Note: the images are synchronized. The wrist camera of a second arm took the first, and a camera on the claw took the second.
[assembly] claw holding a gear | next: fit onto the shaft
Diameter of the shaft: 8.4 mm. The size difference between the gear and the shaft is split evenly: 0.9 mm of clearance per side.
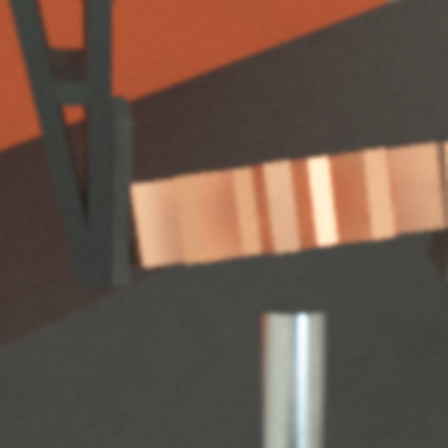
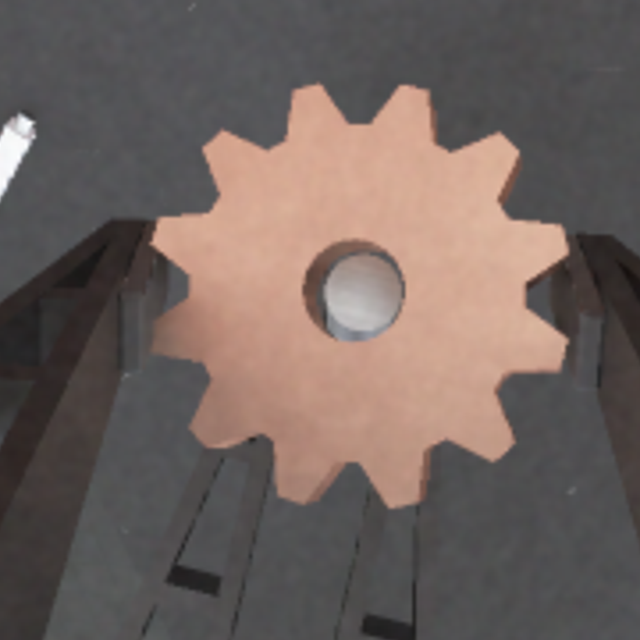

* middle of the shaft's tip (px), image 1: [294, 313]
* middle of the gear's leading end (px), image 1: [296, 243]
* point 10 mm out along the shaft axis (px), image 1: [294, 233]
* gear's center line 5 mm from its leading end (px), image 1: [291, 202]
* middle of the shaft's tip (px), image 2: [363, 292]
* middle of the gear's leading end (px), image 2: [364, 298]
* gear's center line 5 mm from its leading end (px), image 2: [359, 294]
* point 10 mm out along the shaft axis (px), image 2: [365, 283]
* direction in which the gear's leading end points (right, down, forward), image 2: [0.17, 0.18, 0.97]
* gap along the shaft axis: 9 mm
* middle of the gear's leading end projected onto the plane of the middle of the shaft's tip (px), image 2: [363, 305]
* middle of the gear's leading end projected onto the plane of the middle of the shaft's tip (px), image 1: [296, 313]
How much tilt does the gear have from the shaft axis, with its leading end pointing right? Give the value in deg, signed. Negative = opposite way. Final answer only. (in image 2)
8
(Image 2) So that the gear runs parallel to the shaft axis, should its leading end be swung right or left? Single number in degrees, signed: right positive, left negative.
-8
